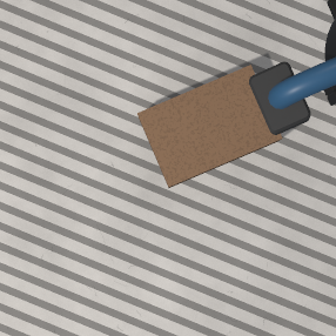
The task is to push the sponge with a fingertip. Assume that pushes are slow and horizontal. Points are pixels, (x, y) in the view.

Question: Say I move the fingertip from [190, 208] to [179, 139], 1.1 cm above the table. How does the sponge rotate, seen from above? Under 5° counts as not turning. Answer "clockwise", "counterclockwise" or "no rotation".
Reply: clockwise

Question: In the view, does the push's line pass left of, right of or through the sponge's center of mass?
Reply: Left of it

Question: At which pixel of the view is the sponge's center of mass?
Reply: [209, 127]

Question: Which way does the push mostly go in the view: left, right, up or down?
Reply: up
